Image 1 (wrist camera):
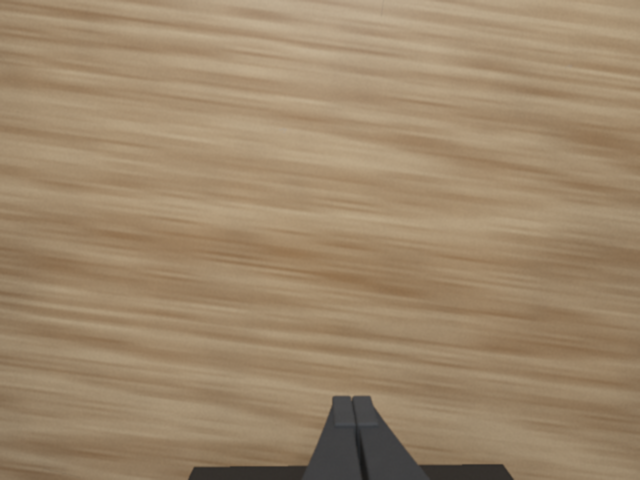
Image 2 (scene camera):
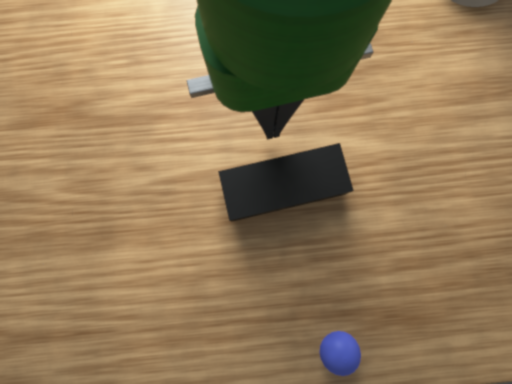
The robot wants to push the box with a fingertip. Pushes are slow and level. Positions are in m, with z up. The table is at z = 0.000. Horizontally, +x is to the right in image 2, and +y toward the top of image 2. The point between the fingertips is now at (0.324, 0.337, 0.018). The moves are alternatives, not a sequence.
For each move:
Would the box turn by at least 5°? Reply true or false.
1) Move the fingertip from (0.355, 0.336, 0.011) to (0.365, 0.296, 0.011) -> true
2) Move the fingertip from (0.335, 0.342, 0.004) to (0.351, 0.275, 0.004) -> true
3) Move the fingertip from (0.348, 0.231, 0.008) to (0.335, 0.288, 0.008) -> false
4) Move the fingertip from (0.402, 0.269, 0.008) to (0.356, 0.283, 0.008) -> true
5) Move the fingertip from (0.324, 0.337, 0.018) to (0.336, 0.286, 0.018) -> false
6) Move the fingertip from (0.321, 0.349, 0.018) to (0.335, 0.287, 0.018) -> false
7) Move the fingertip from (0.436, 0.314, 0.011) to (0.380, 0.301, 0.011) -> false
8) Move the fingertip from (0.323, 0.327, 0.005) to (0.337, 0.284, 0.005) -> false
